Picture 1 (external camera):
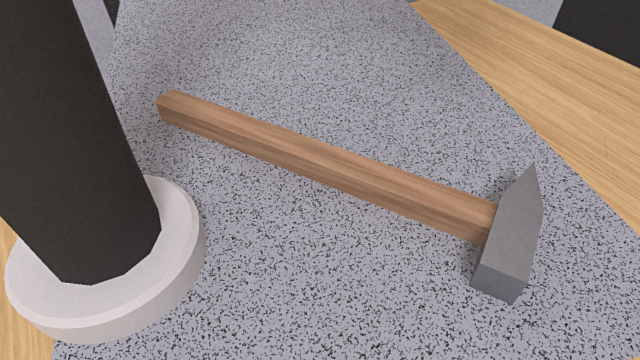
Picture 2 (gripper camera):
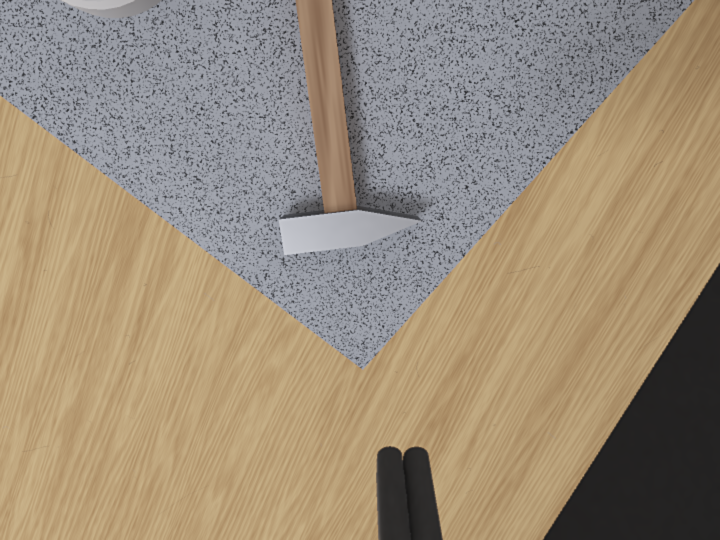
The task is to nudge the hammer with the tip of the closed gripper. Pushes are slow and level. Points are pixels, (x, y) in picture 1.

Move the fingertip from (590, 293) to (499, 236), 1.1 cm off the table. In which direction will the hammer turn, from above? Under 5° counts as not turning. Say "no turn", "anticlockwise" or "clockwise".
no turn
